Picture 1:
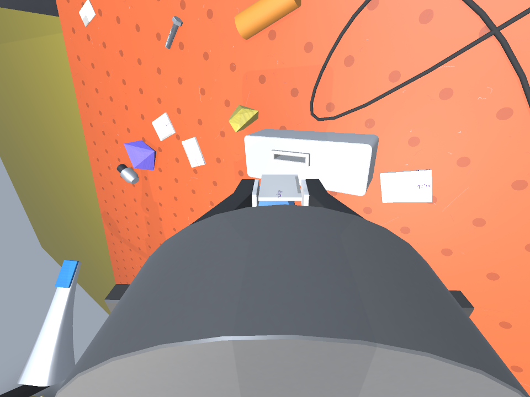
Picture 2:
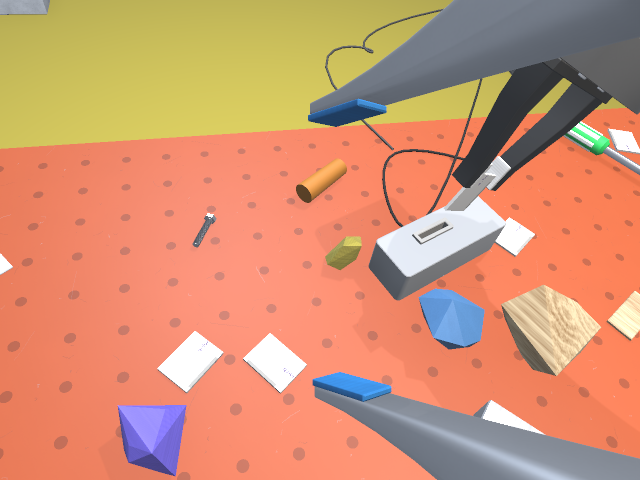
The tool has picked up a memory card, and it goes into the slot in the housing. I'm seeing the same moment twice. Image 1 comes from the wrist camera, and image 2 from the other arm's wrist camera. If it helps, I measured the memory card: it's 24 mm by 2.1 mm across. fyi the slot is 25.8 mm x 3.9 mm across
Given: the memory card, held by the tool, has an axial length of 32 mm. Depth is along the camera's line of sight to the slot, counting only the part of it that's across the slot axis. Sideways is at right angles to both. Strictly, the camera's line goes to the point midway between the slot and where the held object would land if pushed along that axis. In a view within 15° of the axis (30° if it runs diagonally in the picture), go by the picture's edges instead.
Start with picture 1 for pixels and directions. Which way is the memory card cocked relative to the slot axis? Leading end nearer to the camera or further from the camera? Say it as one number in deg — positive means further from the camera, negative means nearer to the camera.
21
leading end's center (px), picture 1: x=279, y=175
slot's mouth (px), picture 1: x=288, y=158
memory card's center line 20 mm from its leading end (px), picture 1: x=279, y=189
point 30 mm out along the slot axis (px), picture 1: x=268, y=171
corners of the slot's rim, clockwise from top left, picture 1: x=273, y=154, x=305, y=157, x=304, y=162, x=273, y=159
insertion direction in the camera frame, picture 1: [0.51, -0.40, 0.77]
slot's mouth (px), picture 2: x=433, y=229
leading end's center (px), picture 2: x=453, y=209
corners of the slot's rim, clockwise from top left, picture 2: x=418, y=234, x=445, y=221, x=448, y=224, x=421, y=238
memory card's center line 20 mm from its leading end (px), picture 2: x=474, y=187
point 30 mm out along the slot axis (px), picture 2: x=447, y=201
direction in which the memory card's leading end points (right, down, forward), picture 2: [-0.51, 0.68, 0.53]
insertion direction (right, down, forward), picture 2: [-0.10, 0.61, 0.78]
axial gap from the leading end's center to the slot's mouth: 23.7 mm
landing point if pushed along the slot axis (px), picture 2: x=442, y=232
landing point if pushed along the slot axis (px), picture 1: x=294, y=165
